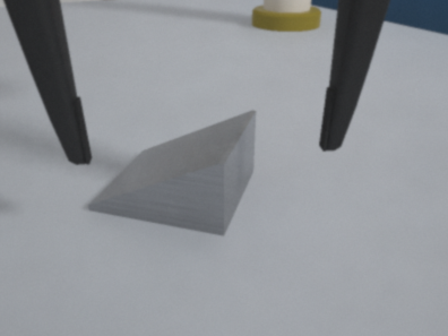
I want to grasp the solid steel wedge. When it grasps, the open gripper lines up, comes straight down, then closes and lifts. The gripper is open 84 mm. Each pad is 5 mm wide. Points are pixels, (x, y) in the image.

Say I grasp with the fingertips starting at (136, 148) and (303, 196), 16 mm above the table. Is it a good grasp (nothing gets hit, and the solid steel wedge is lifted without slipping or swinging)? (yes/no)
no
